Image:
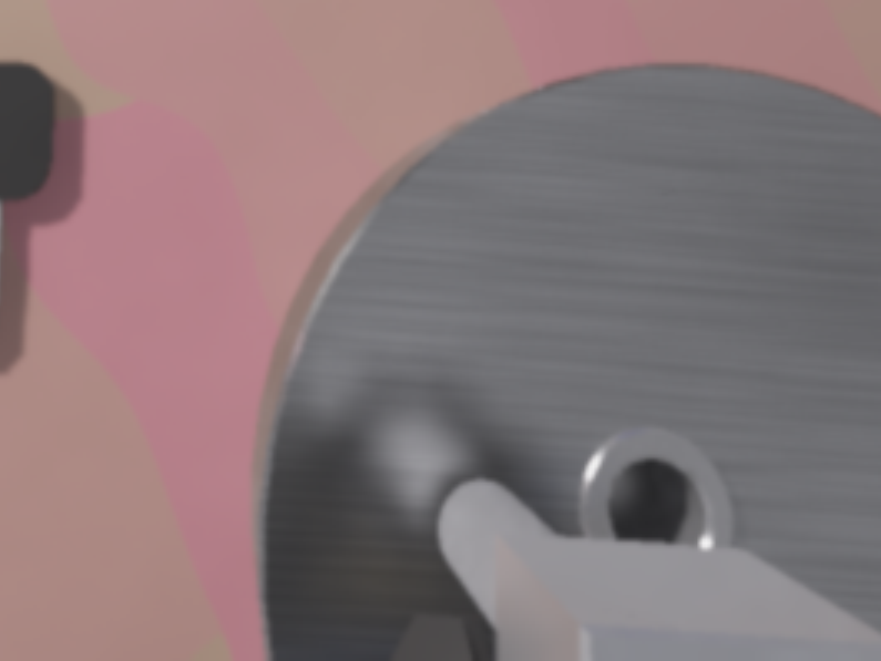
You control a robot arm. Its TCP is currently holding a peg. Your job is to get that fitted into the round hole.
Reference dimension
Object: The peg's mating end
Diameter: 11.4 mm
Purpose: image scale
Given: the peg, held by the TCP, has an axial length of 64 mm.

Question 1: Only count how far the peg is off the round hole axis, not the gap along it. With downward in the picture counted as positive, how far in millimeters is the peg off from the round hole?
+0.9 mm
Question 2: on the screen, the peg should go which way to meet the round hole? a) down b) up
b
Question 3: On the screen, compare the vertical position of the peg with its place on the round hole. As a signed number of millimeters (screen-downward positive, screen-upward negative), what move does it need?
-0.9 mm
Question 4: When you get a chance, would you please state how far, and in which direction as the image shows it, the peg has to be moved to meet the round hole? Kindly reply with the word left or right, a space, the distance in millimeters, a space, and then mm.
right 23.8 mm
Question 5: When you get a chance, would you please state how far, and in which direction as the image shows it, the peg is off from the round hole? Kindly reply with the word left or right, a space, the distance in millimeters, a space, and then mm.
left 23.8 mm
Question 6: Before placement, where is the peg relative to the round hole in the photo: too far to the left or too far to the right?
It's too far to the left.
